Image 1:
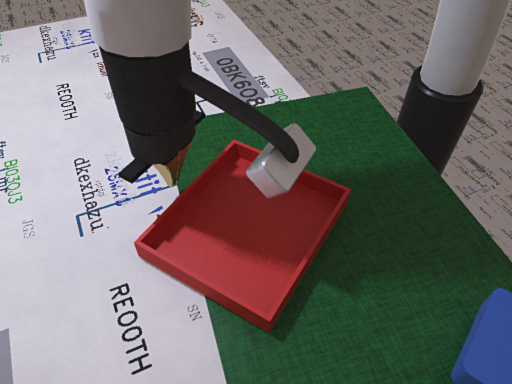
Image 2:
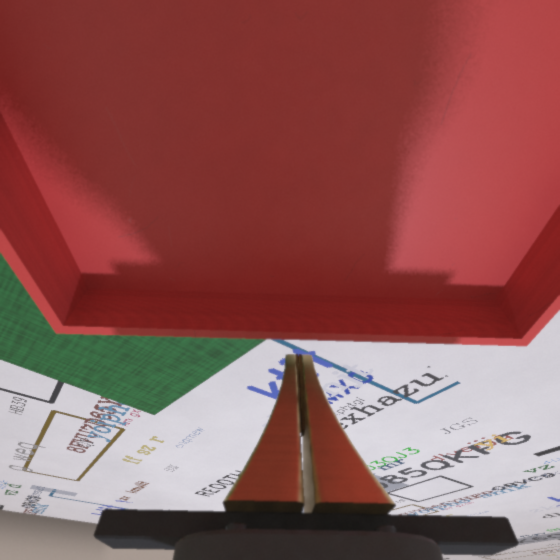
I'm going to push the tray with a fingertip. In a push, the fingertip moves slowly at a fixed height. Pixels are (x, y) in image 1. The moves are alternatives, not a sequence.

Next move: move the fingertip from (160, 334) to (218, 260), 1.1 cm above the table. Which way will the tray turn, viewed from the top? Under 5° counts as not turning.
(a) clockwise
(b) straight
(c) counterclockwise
b

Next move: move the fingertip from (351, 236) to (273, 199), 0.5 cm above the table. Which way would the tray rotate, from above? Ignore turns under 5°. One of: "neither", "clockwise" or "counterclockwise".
counterclockwise

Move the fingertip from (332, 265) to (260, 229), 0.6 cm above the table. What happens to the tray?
It slides along with almost no turn.

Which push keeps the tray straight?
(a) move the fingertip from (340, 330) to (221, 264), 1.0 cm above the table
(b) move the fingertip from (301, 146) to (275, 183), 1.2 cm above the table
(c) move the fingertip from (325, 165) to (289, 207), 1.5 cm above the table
(b)

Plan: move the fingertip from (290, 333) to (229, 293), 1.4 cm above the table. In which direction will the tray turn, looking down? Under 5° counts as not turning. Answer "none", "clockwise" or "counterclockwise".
clockwise
